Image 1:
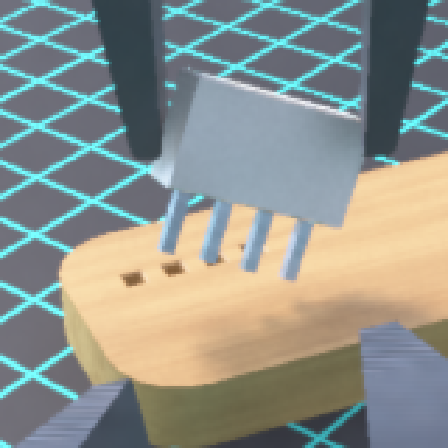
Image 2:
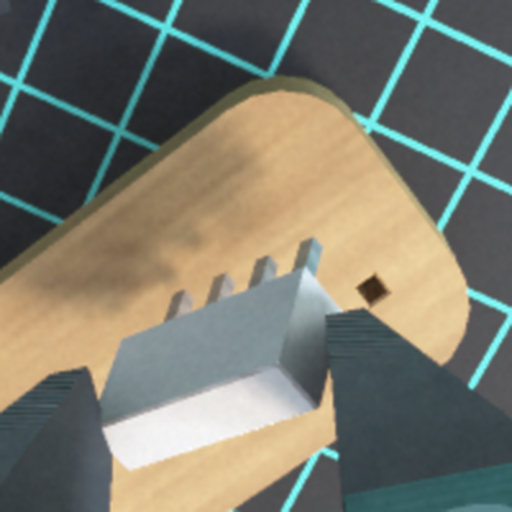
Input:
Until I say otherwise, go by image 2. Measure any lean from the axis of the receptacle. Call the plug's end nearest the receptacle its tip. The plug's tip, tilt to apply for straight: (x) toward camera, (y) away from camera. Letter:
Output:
y
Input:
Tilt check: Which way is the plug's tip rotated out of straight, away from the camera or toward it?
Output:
The tip is rotated 25.5° toward the camera.
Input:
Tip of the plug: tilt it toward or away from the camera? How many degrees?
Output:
Away, 25.5°
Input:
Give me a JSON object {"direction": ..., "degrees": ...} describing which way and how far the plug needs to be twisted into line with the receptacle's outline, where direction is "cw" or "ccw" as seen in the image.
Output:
{"direction": "ccw", "degrees": 3.7}
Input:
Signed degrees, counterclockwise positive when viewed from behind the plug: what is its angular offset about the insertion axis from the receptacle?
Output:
-3.7
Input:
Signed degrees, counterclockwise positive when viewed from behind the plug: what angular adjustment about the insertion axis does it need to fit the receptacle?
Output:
+3.7
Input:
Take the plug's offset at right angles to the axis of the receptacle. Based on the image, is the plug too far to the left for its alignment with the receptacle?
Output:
Yes
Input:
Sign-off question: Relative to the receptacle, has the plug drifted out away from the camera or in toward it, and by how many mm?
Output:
In toward the camera, 8.7 mm
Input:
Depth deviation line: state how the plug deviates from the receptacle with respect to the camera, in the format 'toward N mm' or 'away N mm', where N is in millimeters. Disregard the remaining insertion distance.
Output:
toward 8.7 mm
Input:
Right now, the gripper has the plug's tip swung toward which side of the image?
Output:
Right
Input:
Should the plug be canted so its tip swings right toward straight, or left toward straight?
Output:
Left
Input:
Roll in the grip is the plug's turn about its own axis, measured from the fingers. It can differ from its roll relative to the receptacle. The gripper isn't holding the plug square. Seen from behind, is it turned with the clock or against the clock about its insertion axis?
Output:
It's turned against the clock.
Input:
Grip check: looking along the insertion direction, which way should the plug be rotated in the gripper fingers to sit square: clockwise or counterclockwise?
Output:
Clockwise
